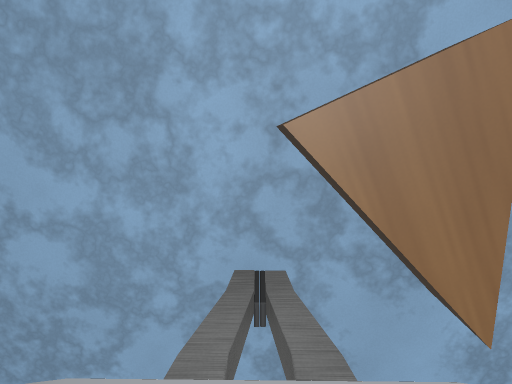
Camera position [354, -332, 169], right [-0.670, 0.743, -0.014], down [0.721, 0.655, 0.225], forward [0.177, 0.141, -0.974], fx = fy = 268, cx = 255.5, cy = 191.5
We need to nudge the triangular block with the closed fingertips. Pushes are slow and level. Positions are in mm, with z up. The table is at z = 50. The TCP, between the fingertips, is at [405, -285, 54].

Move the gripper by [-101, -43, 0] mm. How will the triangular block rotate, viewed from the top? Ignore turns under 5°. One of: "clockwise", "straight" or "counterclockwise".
clockwise

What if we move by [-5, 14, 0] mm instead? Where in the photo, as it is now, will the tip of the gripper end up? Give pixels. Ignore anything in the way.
[287, 291]
